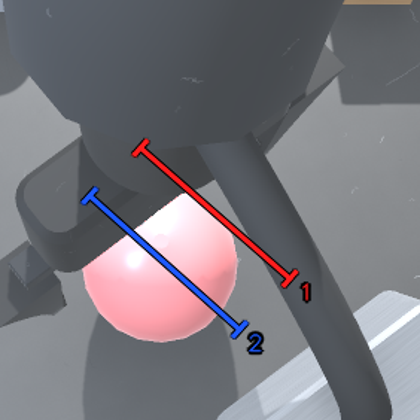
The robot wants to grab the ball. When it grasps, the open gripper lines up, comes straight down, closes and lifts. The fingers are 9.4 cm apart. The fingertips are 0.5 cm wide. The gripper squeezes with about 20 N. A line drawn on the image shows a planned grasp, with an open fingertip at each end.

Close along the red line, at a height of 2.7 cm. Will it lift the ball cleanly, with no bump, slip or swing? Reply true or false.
false
